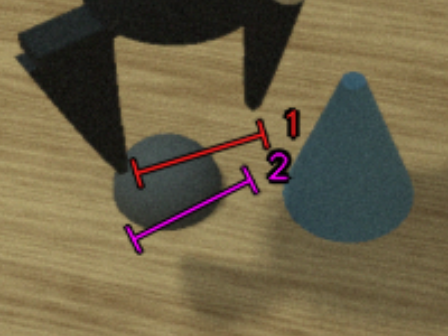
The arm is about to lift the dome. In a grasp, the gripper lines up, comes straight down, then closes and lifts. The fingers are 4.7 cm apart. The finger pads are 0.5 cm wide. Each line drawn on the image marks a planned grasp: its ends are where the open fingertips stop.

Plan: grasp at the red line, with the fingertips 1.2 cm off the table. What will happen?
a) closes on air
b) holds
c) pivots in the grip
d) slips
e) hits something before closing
e
